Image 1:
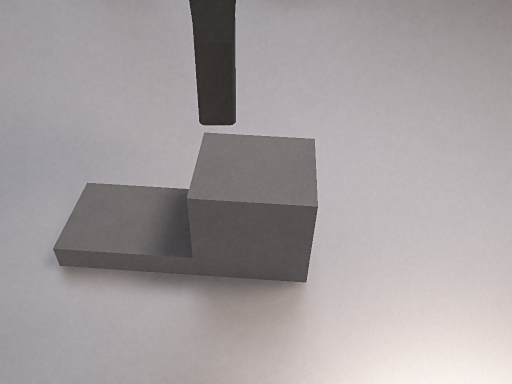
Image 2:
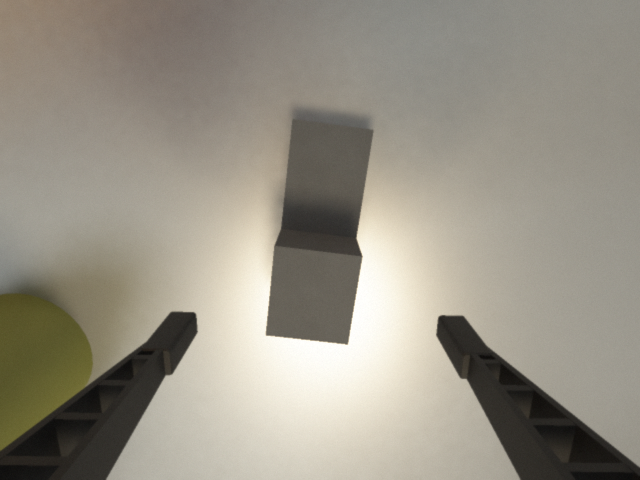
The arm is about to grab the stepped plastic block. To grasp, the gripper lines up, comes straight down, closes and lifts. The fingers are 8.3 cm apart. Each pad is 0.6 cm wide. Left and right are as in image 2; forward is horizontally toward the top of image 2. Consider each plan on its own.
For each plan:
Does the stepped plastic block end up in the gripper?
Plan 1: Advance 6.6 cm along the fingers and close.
Yes
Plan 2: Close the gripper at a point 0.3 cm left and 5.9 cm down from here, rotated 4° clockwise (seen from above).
Yes
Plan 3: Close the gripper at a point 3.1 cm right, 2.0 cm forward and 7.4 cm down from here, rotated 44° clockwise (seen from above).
No
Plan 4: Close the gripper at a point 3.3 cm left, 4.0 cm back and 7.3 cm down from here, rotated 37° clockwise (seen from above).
No
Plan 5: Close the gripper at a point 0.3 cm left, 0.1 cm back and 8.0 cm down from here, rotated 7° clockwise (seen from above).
Yes
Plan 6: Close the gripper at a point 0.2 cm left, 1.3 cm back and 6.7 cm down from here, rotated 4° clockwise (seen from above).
Yes
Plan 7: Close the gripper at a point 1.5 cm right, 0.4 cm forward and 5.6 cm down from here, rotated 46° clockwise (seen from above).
No
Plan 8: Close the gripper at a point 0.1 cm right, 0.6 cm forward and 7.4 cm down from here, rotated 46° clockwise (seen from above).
No
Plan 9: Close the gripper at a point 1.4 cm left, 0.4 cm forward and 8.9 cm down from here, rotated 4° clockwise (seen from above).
Yes
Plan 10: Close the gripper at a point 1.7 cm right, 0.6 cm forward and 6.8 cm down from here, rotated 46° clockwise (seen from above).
No
